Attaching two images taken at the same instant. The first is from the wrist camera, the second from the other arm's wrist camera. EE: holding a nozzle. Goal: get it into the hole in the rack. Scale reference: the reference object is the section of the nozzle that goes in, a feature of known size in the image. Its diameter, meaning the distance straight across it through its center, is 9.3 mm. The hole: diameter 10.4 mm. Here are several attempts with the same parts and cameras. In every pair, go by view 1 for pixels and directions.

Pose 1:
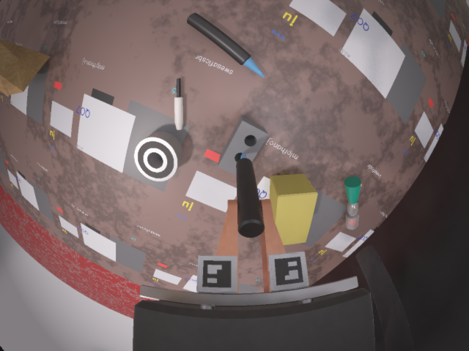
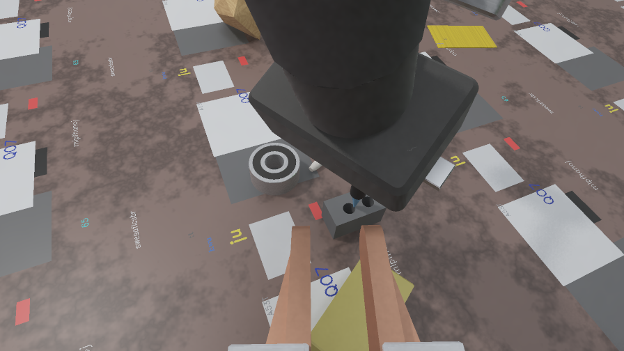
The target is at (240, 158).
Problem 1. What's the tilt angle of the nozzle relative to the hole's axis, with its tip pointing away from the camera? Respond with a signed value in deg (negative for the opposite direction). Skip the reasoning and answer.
-2
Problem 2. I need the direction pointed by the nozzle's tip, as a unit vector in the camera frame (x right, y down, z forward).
[-0.01, -0.50, 0.87]

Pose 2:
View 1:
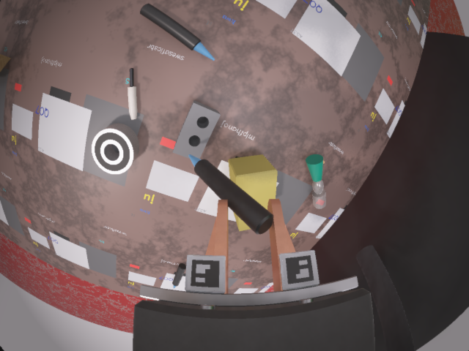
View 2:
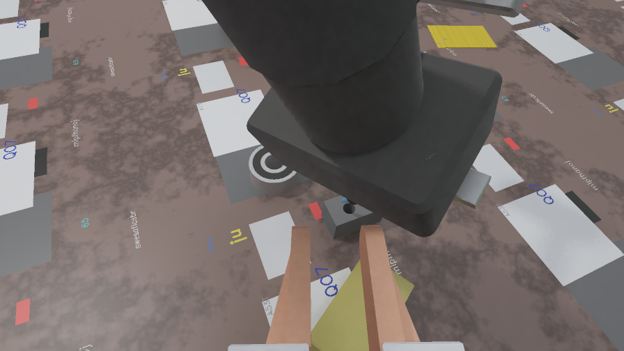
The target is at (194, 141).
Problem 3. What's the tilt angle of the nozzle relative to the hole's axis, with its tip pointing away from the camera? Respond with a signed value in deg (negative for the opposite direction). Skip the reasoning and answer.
-2
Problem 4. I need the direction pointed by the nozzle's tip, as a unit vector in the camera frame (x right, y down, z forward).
[-0.60, -0.46, 0.65]

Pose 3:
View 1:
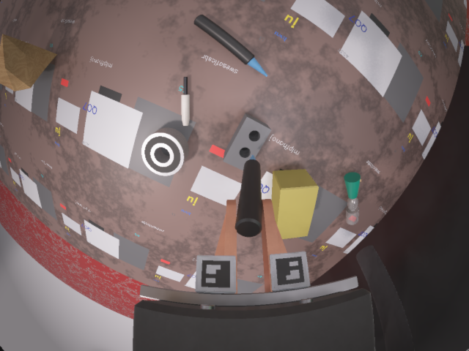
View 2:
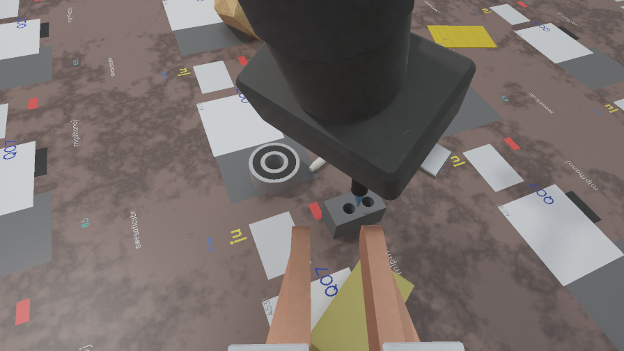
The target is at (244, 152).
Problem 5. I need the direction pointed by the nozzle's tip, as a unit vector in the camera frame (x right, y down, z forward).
[0.10, -0.47, 0.87]

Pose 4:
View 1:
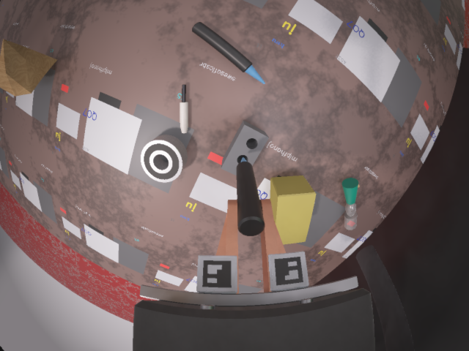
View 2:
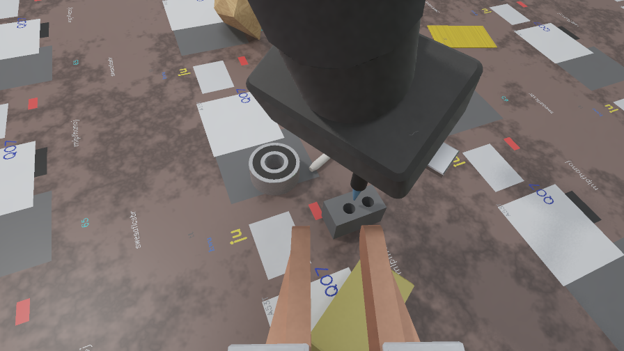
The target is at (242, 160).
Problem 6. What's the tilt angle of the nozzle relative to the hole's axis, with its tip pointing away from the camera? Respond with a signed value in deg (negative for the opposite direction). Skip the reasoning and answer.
0
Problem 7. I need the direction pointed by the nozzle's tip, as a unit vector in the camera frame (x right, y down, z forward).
[-0.01, -0.44, 0.90]

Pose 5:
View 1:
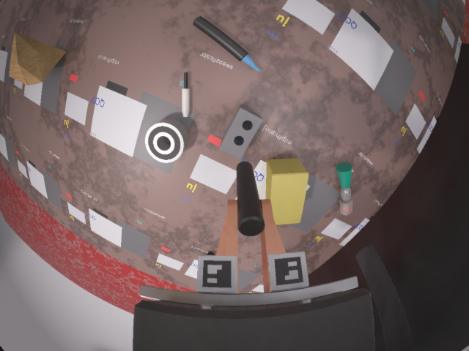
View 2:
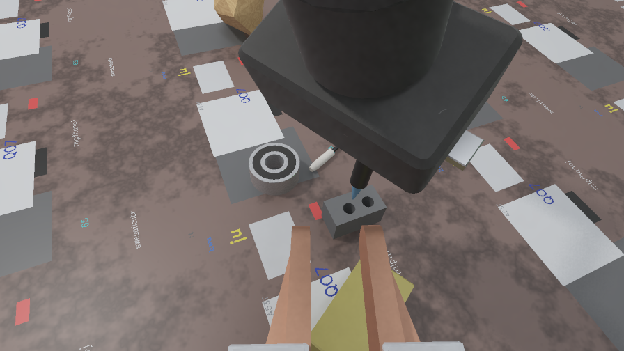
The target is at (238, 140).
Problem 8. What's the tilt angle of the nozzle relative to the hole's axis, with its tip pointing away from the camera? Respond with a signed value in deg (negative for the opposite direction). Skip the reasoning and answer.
+2
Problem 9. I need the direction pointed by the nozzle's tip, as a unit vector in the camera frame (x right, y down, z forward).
[-0.01, -0.44, 0.90]

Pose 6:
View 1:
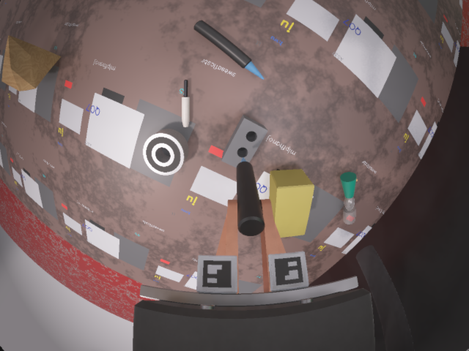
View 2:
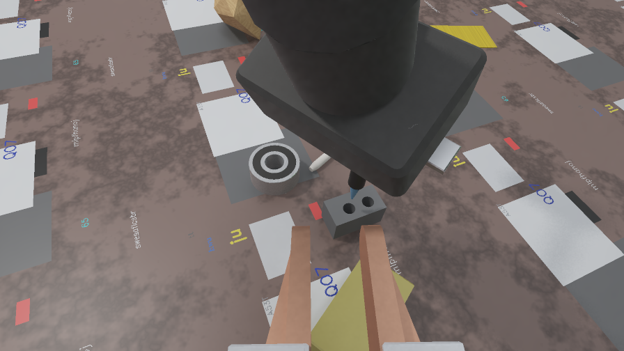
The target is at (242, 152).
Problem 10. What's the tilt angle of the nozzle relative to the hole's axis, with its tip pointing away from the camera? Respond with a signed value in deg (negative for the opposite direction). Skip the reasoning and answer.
0
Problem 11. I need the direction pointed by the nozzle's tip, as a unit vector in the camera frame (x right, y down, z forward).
[-0.01, -0.44, 0.90]
